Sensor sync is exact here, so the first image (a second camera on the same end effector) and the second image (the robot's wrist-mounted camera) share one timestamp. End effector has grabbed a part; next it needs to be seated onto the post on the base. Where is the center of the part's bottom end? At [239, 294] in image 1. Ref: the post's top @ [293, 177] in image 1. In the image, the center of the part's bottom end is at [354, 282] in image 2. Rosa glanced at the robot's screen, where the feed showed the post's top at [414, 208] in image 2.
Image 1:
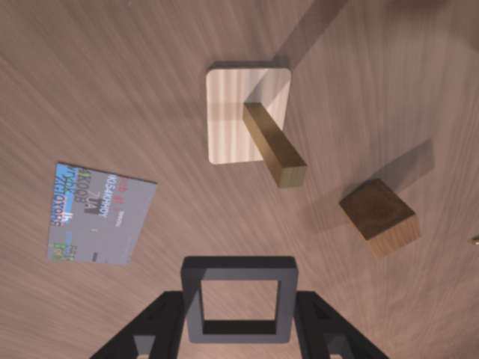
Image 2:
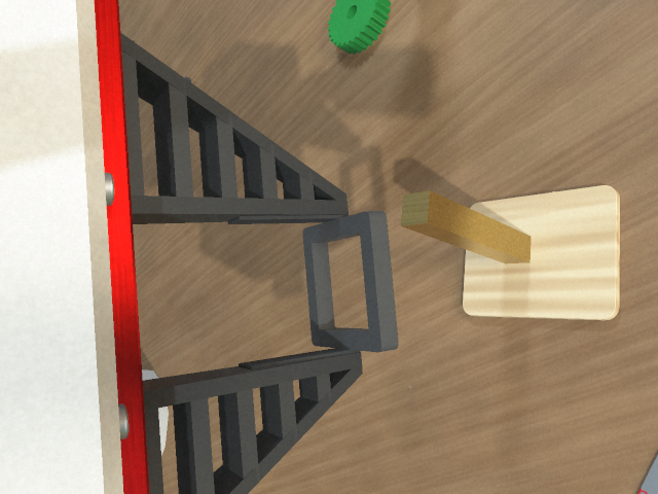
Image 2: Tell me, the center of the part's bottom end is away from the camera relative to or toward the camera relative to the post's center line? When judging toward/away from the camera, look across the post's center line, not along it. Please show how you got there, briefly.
Image 2: leading end at [354, 282], post at [414, 208]
Image 1: leading end at [239, 294], post at [293, 177]
Let g be the gap along the axis, d the offset away from image 2's camera, and s the offset downward in image 2
s ≈ 22.8 mm
In image 2 it looks 6.1 mm out along the axis: 0.66 g + 0.75 d - 0.08 s = 6.1
In image 1 it looks 20.4 mm out along the axis: 0.71 g - 0.44 d - 0.55 s = 20.4
Solving: g = 34.3 mm, d = -19.6 mm
=> Toward
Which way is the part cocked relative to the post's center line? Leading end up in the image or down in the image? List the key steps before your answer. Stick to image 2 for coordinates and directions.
Leading end at [354, 282]
10 mm back along its center line: [316, 286]
If it were straight, that would be at [323, 275]
The difference has a component of 12.7 px down in the image
At about 4.58 px/mm, that's 12.7 / 4.58 = 2.8 mm
Its rear end leans asin(2.8 / 10) = 16° that way, so its leading end points up in the image
=> Up
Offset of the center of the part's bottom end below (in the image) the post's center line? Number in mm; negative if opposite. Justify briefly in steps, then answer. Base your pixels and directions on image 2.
Leading end at [354, 282], post at [414, 208]
Gap along the axis ≈ 34.4 mm
Pushed straight on, it lands at [442, 302]
Its miss has a component of 81.1 px down in the image
Scale that way ≈ 3.55 px/mm
Offset = 81.1 / 3.55 = 22.8 mm
=> 22.8
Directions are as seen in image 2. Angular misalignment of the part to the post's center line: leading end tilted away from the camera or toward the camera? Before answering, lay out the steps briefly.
Leading end at [354, 282]
10 mm back along its center line: [316, 286]
If it were straight, that would be at [323, 275]
The difference has a component of 4.2 px away from the camera
At about 3.09 px/mm, that's 4.2 / 3.09 = 1.4 mm
Its rear end leans asin(1.4 / 10) = 8° that way, so its leading end points toward the camera
=> Toward
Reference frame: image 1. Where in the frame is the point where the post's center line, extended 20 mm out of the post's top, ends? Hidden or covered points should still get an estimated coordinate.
[316, 215]
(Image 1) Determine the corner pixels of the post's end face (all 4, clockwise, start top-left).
[282, 168], [307, 165], [302, 186], [278, 189]
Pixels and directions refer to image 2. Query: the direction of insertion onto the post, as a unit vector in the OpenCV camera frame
[0.72, 0.20, 0.67]
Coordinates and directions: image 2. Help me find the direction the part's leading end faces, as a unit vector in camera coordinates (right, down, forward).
[0.85, -0.04, 0.52]
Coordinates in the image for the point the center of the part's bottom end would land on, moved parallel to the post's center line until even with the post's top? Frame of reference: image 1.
[219, 209]
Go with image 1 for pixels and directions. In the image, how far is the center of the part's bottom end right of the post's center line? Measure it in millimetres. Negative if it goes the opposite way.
-30.2
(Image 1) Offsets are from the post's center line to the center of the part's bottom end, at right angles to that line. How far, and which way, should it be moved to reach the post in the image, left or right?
30.2 mm right
